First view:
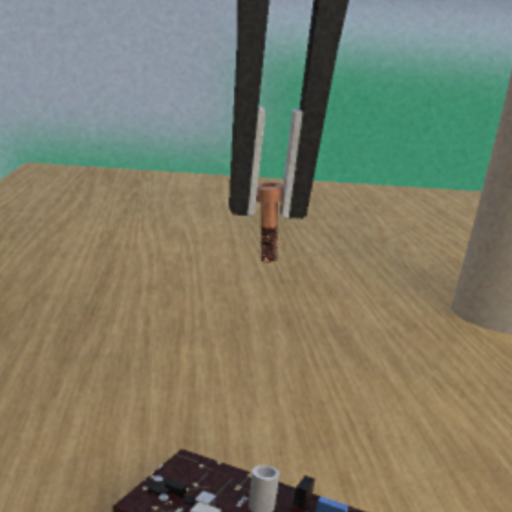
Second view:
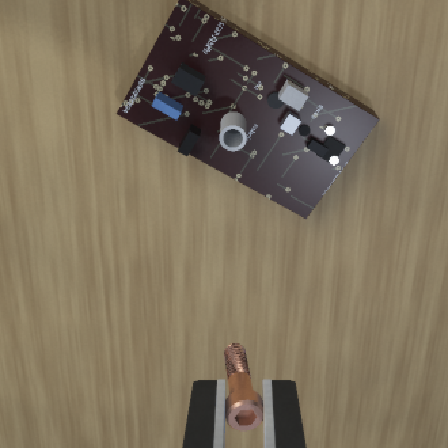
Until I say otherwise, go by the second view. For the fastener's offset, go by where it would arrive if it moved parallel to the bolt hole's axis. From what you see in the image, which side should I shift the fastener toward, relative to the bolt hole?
The left

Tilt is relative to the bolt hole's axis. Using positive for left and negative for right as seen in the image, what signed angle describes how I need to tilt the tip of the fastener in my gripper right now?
-7°

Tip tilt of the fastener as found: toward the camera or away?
As found, the tip is tilted 2° away from the camera.

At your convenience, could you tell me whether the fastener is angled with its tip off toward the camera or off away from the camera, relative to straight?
Away

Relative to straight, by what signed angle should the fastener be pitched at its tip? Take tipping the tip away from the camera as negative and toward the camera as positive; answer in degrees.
+2°

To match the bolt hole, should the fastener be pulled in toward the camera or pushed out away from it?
Pulled in

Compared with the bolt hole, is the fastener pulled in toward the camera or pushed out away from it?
Pushed out

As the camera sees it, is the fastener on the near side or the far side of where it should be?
the far side
